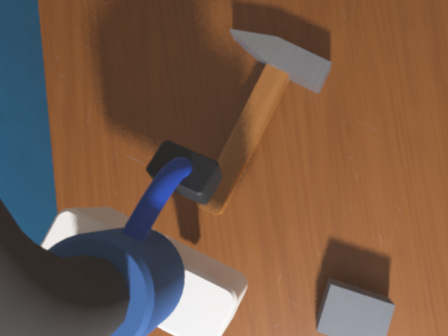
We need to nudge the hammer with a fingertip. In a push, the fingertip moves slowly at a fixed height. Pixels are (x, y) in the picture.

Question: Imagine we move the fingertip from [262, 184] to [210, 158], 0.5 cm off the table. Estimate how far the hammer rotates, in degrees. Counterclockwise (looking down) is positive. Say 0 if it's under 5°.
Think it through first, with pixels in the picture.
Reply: In the picture, it goes mostly left.
The center of mass is at [283, 67].
The push's line passes below the center of mass.
Pushing left, below the center of mass, turns it clockwise.
Answer: -21
